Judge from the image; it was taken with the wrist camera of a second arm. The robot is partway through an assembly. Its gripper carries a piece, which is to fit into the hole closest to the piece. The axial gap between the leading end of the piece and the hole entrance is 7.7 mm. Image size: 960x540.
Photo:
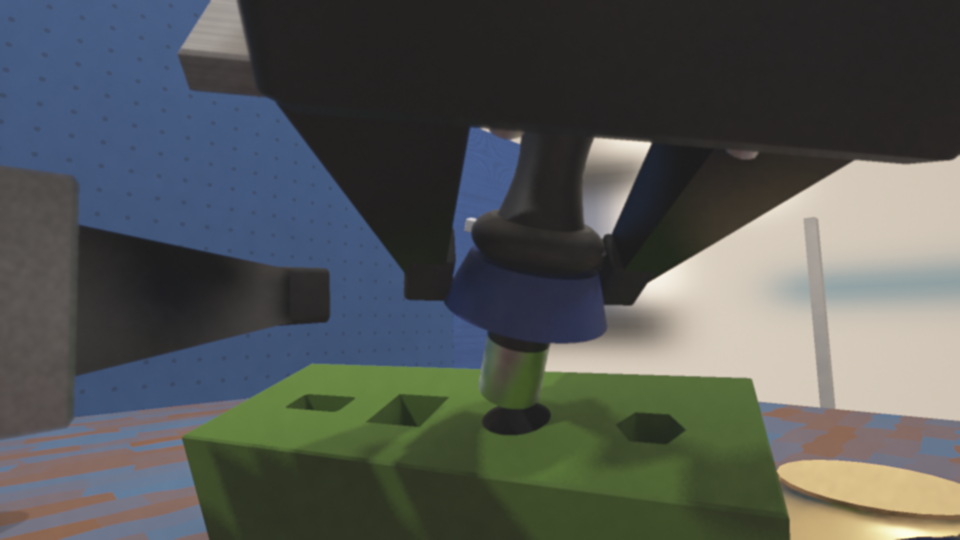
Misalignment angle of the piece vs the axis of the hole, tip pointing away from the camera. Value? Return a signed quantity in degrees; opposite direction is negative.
6
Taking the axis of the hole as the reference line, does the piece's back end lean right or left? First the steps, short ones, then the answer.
Tip at (508, 392)
50 mm back along its center line: (544, 198)
If it were straight, that would be at (481, 196)
The difference has a component of 61.5 px right
At about 4.31 px/mm, that's 61.5 / 4.31 = 14.3 mm
Its back end leans asin(14.3 / 50) = 17° that way, so its tip points left
Answer: Right
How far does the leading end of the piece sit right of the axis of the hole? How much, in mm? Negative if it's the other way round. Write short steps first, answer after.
Tip at (508, 392), hole at (516, 417)
Gap along the axis ≈ 7.7 mm
Pushed straight in, it lands at (512, 420)
Its miss has a component of 4.3 px left
Scale that way ≈ 3.86 px/mm
Offset = 4.3 / 3.86 = 1.1 mm
Answer: -1.1
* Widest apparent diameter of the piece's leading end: 59 px
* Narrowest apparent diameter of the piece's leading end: 29 px
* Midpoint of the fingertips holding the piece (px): (520, 284)
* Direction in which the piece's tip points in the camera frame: [-0.15, 0.95, 0.27]
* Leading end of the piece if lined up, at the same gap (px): (512, 389)
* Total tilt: 18°
